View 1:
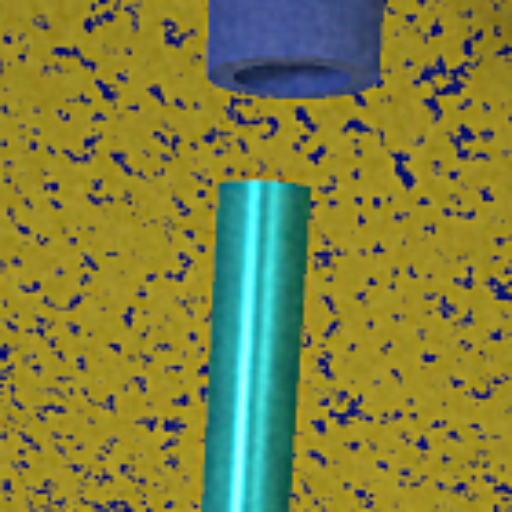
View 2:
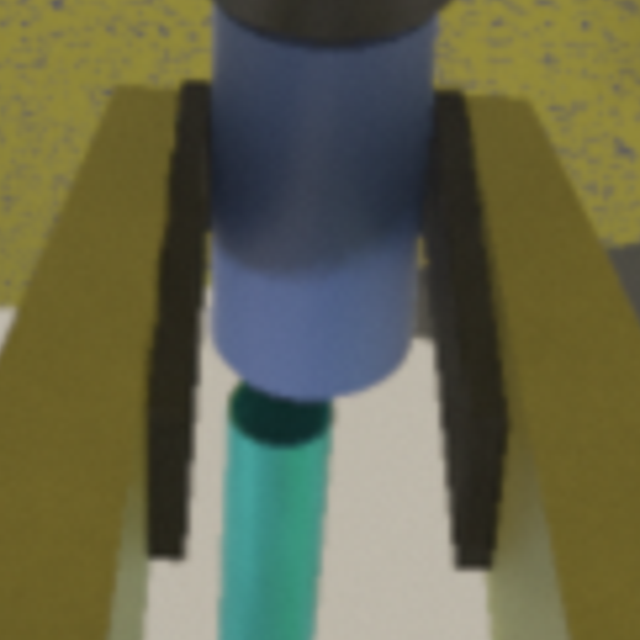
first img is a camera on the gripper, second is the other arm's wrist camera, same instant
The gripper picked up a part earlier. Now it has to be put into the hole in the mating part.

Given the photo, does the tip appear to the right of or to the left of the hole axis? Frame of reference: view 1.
left

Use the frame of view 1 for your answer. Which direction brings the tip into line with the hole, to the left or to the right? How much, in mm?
right, 2 mm

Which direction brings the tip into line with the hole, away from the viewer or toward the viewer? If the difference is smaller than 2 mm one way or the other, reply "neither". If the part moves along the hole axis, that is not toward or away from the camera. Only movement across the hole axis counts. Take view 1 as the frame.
neither

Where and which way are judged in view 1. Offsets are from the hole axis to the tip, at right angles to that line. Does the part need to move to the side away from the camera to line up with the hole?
No

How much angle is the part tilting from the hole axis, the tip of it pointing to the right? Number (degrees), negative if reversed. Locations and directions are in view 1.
1.0
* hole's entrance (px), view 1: (292, 78)
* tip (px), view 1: (264, 186)
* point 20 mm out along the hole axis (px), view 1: (282, 303)
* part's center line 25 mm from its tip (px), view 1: (249, 453)
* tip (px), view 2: (280, 408)
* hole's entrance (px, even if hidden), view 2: (311, 328)
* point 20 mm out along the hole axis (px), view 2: (303, 511)
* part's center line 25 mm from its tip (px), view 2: (268, 607)
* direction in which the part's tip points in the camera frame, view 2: [0.04, -0.82, -0.56]
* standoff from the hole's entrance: 9 mm
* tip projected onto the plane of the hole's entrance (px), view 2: (283, 320)
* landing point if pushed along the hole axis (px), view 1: (269, 80)
